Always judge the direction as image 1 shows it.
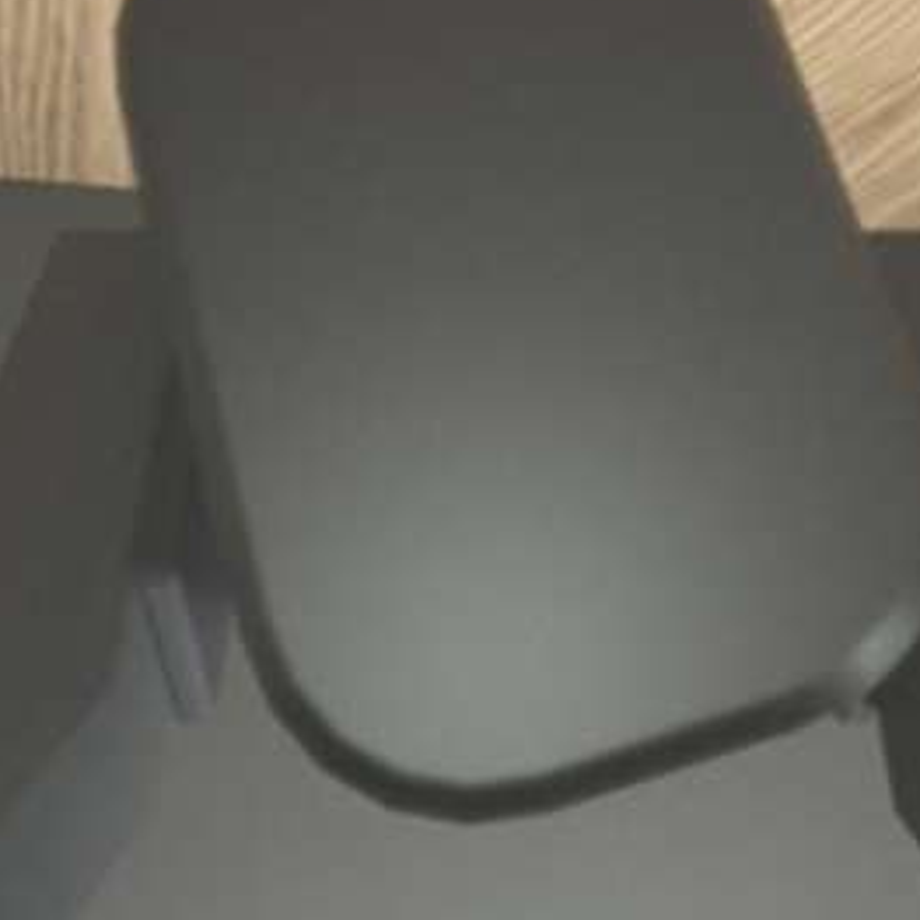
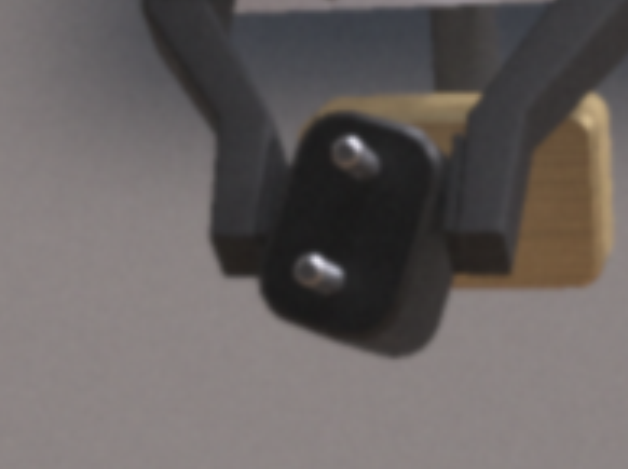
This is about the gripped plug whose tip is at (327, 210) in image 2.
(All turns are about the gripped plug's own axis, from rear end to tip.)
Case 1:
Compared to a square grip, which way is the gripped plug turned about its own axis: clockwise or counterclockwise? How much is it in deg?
Counterclockwise, 17°
